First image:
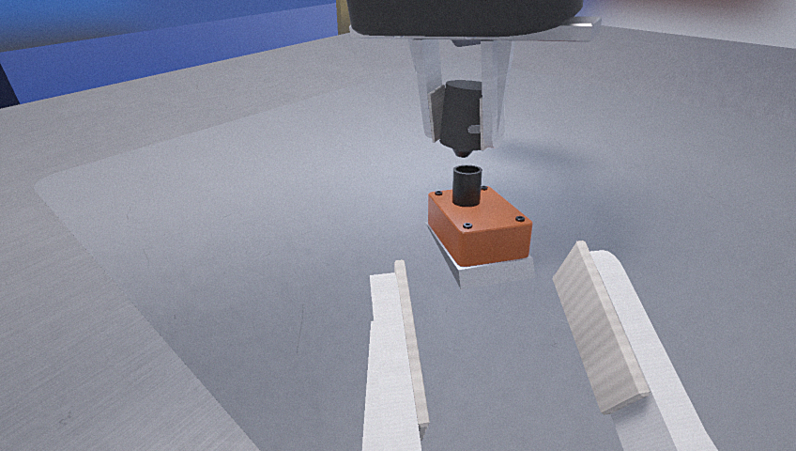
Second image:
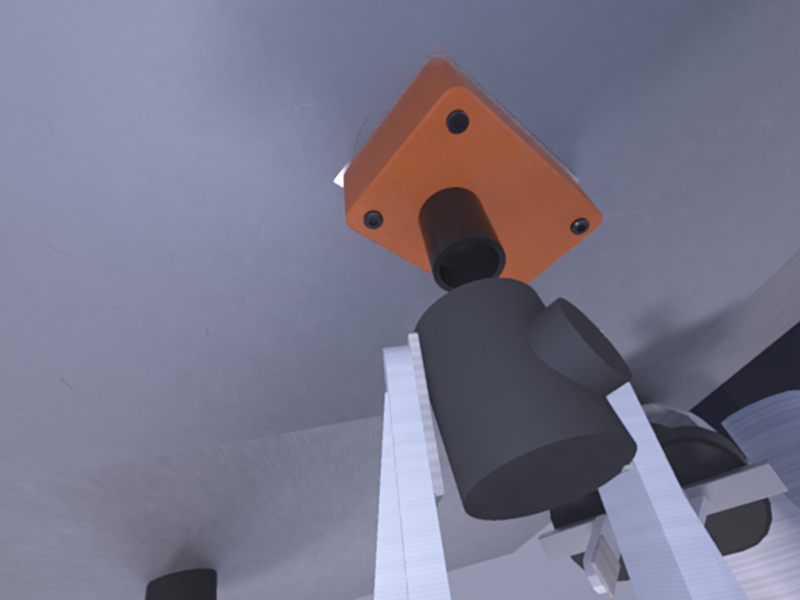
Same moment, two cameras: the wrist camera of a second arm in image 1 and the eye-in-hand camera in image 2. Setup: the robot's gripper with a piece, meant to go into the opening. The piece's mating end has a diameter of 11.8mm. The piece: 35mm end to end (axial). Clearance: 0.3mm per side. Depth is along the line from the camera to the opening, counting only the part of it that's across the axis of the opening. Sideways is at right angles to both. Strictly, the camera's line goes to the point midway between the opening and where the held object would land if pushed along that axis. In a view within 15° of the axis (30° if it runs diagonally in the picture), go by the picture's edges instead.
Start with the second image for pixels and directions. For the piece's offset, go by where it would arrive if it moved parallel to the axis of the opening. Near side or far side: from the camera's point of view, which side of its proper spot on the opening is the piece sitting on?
Far side
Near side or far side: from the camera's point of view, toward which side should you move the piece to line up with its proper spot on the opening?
Near side
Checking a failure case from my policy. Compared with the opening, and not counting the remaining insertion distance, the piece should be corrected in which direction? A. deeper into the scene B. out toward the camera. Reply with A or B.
B
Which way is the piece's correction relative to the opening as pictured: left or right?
Right
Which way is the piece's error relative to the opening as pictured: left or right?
Left
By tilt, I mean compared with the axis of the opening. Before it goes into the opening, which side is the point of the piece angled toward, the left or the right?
It's angled toward the left.
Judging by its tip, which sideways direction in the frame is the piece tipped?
Left
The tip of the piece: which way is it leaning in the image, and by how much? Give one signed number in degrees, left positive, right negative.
5°
